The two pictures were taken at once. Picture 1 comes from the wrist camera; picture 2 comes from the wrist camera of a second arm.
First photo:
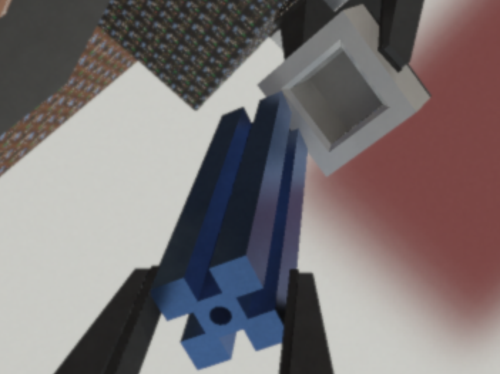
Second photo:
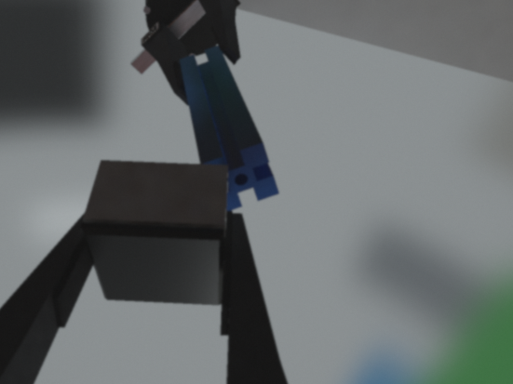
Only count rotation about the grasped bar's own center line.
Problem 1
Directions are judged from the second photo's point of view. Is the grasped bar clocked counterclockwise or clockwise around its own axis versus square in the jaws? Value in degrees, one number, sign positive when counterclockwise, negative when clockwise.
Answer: -24
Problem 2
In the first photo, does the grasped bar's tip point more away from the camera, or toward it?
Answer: away
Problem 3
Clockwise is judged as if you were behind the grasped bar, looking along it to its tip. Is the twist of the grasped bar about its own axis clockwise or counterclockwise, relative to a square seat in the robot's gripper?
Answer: counterclockwise
